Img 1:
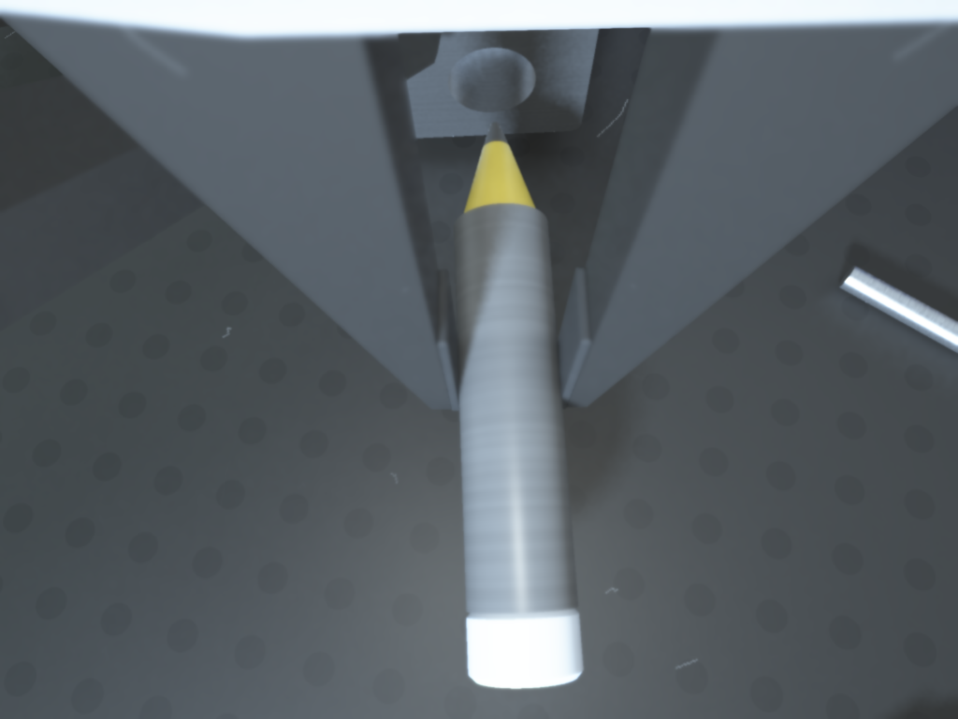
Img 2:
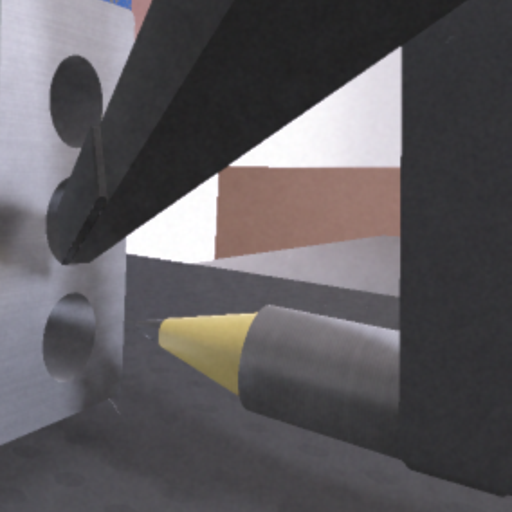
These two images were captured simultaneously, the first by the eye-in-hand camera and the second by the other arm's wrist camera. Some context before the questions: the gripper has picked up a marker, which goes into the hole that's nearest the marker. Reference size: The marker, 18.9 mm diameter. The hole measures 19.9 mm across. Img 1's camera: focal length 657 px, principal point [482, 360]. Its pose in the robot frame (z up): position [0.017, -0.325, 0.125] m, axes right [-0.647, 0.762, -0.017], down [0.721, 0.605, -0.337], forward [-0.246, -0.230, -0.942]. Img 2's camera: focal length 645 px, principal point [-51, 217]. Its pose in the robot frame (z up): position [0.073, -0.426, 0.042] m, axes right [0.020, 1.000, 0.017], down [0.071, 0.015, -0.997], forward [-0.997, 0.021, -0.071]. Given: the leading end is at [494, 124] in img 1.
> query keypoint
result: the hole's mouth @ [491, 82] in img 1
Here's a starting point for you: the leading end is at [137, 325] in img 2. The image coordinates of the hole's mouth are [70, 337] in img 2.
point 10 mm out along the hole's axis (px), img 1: [494, 118]
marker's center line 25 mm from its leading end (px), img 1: [500, 231]
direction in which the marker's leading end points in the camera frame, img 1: [-0.04, -0.96, 0.29]
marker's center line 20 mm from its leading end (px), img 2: [237, 351]
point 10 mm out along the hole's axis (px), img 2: [109, 346]
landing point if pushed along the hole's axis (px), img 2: [70, 312]
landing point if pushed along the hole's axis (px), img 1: [491, 63]
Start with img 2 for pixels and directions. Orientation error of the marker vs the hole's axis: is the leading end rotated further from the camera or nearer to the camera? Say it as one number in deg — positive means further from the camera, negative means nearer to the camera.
-1
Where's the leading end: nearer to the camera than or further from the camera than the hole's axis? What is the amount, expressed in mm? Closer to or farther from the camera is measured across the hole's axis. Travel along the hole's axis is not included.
nearer, 1.7 mm
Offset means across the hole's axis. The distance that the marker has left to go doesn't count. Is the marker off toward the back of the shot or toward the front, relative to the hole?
Toward the front
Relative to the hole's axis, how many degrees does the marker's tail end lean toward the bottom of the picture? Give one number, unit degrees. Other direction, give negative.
+3
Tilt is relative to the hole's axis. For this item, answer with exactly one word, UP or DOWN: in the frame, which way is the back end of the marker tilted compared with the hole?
DOWN
